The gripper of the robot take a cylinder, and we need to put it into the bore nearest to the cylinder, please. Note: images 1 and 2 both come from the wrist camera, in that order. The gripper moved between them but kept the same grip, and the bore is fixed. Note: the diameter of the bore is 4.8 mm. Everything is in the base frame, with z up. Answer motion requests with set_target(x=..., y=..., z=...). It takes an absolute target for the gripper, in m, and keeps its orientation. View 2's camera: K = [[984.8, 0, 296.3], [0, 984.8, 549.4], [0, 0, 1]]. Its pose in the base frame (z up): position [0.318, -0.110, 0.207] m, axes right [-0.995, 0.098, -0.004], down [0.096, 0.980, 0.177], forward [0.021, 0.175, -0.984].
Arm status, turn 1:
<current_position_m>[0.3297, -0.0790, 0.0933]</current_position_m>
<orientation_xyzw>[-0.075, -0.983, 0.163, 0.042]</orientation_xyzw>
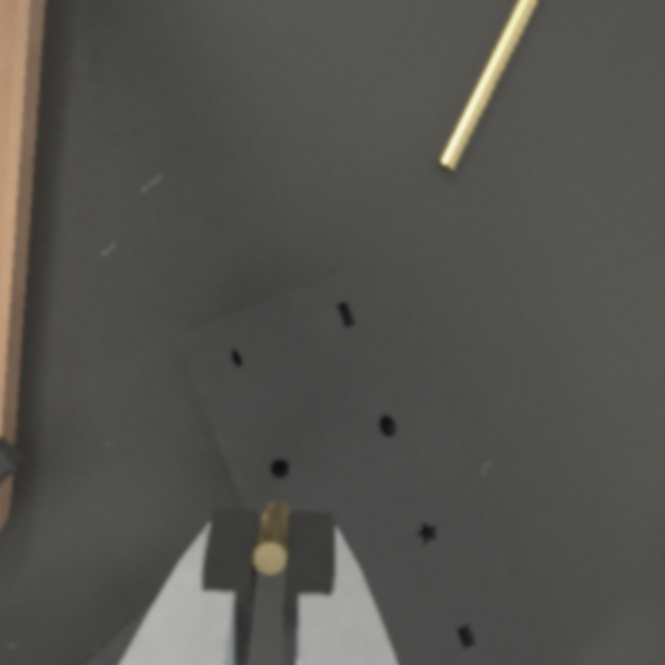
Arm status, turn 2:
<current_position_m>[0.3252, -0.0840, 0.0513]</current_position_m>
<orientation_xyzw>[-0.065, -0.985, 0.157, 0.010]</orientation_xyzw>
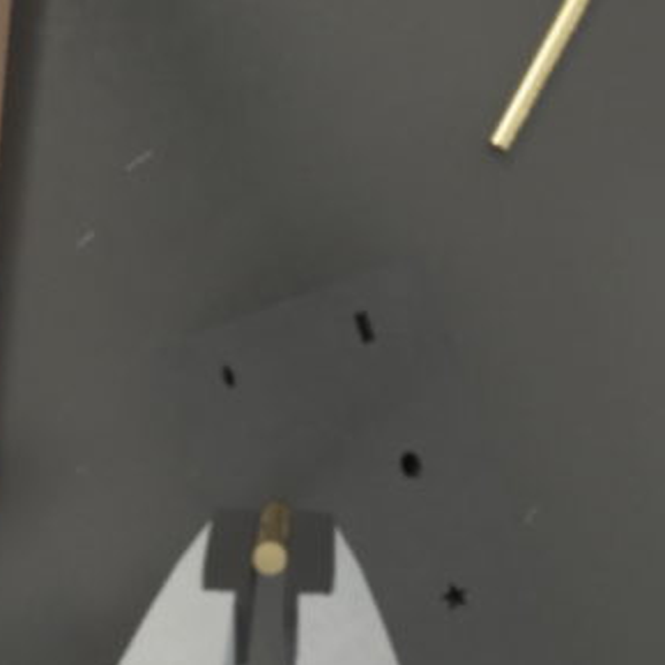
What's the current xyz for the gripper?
[0.3252, -0.0840, 0.0513]
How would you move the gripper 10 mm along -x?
set_target(x=0.3152, y=-0.0840, z=0.0513)
